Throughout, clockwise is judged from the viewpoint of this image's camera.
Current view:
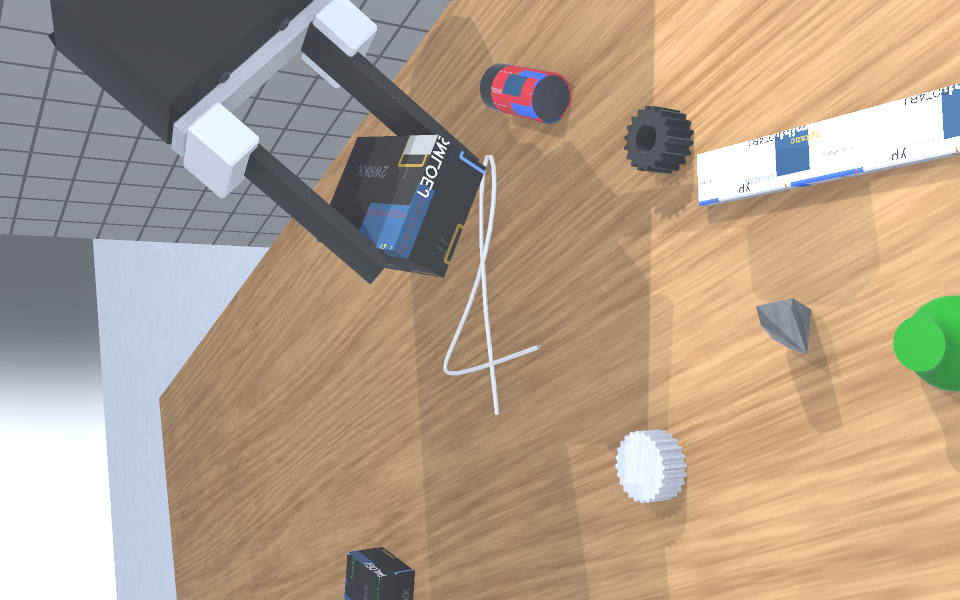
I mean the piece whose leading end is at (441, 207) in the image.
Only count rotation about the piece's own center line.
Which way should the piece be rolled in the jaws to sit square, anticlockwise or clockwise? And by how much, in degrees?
24° clockwise
